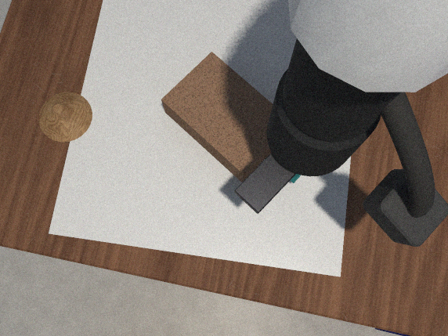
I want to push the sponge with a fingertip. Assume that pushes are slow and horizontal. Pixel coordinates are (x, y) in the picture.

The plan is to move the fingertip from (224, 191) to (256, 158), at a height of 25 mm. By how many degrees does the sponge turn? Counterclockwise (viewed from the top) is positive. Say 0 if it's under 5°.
17
